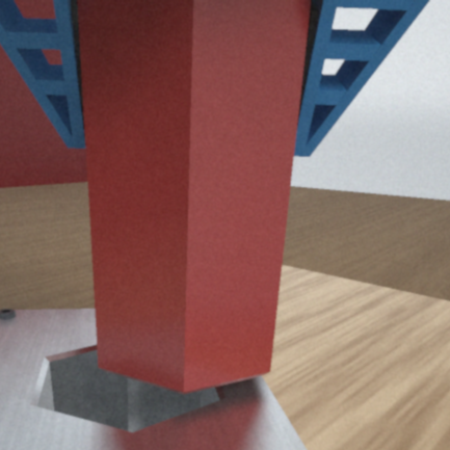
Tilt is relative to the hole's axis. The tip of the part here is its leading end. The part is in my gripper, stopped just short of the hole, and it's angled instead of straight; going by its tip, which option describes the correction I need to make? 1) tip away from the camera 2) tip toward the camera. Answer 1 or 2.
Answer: 1
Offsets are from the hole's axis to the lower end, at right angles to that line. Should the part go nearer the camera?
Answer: Yes
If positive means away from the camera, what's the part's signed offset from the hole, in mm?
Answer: +7.0 mm
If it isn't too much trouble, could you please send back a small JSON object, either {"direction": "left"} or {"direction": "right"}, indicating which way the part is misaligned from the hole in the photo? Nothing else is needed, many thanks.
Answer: {"direction": "right"}
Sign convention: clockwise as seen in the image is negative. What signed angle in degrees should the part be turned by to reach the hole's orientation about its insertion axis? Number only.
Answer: 8
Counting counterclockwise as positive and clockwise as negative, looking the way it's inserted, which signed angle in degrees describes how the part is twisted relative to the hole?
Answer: -8°
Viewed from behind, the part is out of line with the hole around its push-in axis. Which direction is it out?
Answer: Clockwise
